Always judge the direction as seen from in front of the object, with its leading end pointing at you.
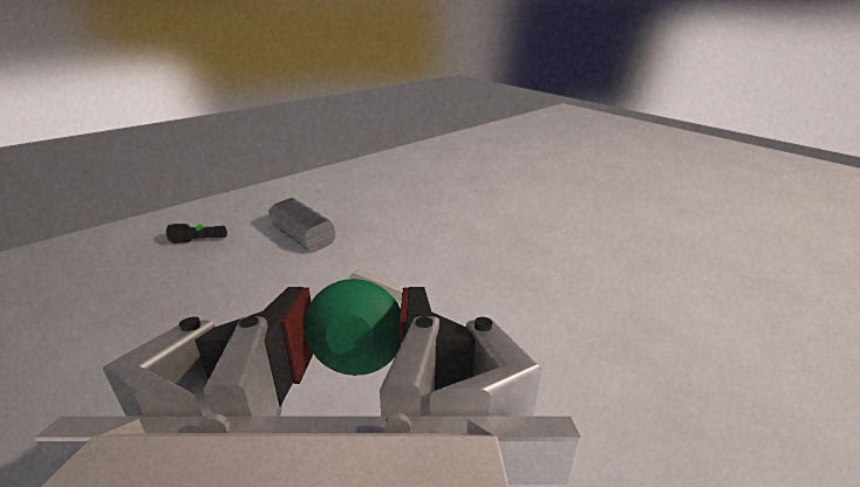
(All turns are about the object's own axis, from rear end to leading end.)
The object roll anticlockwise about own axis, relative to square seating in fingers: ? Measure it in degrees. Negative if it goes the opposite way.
22

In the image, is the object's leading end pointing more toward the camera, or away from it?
away

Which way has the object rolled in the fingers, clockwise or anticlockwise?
anticlockwise
